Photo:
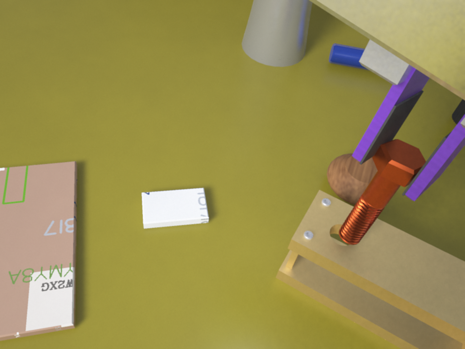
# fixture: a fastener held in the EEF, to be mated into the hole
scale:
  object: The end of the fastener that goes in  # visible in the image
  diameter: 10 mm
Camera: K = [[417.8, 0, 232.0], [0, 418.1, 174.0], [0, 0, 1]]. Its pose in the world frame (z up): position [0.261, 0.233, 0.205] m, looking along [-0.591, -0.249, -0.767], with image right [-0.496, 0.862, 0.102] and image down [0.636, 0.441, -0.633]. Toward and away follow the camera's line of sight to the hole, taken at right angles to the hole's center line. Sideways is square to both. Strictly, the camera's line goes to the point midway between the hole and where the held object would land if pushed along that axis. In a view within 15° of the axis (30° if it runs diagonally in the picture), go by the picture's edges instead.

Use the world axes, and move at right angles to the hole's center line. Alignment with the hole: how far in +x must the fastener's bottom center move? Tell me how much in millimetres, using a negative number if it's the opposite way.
-1
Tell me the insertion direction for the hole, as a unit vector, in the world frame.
[0.00, 0.00, -1.00]
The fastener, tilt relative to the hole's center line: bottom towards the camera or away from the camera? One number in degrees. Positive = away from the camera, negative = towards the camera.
-8
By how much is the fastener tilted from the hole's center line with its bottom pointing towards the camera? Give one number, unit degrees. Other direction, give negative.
8
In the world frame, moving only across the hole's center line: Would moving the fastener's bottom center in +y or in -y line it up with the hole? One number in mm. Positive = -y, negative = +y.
3
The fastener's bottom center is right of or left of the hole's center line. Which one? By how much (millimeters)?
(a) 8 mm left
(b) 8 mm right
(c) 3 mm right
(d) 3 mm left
c
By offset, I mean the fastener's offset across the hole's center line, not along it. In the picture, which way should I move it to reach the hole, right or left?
left
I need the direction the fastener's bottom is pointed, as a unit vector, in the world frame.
[0.13, -0.05, -0.99]
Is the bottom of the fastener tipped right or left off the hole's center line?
Left
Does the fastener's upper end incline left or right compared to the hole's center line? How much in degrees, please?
Right, 2°
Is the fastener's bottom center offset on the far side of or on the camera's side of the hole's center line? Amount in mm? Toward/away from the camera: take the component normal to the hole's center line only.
0 mm
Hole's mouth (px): [341, 234]
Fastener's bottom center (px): [349, 235]
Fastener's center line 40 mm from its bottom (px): [393, 171]
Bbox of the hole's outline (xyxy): [329, 224, 354, 245]
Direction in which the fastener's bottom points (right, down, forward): [-0.21, 0.69, 0.70]
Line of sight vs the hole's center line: 37°
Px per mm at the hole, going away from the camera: 1.8
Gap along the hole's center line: 2 mm
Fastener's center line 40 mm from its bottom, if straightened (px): [384, 177]
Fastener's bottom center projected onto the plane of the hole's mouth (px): [347, 238]
